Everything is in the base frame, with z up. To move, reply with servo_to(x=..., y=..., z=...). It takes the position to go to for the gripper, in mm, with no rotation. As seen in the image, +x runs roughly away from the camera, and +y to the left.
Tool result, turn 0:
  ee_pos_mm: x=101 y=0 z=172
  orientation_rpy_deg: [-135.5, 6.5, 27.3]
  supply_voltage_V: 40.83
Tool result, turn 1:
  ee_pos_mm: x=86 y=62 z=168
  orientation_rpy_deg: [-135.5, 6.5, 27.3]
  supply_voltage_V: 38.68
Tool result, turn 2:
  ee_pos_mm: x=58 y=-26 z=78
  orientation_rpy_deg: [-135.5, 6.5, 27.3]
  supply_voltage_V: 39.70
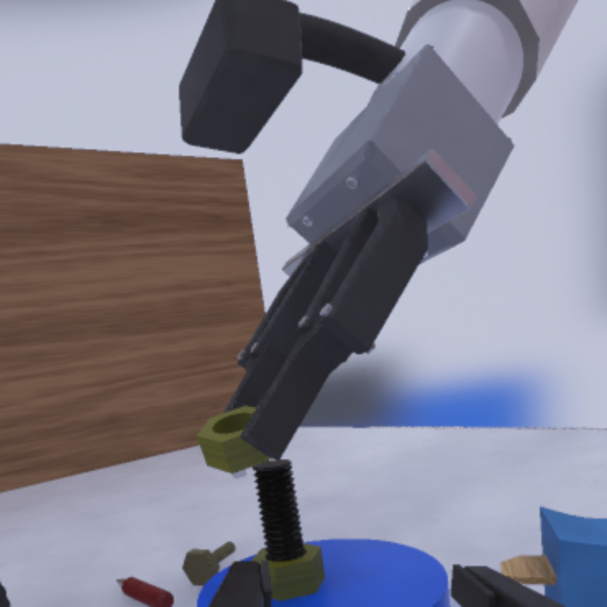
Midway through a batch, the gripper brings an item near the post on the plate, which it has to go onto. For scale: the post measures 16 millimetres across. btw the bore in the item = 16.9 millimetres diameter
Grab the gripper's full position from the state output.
x=58 y=-26 z=78
